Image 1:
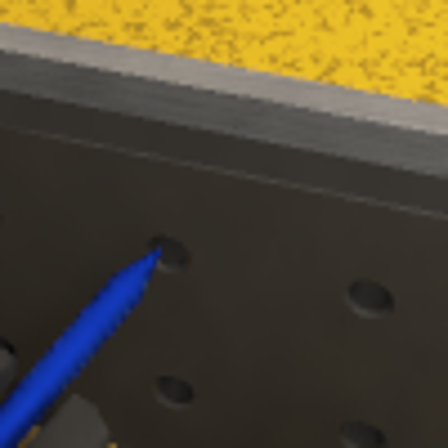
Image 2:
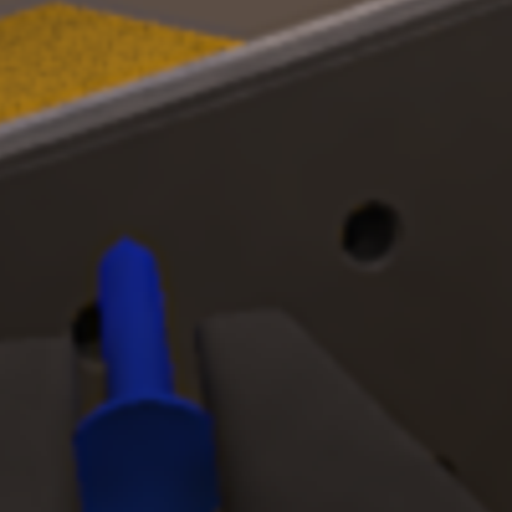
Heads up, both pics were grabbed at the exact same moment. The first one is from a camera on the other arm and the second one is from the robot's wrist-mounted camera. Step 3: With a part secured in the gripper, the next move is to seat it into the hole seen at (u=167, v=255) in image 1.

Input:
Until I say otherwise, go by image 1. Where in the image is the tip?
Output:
[158, 251]

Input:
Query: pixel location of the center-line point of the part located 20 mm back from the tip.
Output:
[71, 352]

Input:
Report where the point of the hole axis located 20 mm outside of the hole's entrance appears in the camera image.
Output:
[120, 355]

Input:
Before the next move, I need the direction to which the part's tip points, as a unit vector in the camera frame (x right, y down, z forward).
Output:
[0.57, -0.56, 0.60]

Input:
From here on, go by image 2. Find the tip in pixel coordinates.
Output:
[125, 242]

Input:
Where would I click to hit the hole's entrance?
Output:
[102, 335]

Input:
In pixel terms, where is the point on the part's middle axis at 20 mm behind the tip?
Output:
[133, 329]

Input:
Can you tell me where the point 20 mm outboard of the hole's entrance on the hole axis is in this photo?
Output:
[163, 391]

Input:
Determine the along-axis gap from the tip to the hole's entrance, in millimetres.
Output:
10.0

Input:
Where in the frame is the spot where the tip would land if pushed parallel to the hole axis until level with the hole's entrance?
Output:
[96, 222]

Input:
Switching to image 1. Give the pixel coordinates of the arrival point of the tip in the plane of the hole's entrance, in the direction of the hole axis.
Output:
[181, 202]

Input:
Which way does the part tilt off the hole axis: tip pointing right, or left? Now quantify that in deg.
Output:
13° right

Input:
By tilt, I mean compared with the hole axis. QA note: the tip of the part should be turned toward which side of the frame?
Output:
Left

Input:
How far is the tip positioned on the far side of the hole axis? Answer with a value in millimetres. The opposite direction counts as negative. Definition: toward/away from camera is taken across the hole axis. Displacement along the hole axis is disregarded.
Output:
-11.3

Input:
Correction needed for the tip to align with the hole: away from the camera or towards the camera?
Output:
away

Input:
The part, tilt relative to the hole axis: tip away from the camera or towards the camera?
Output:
towards
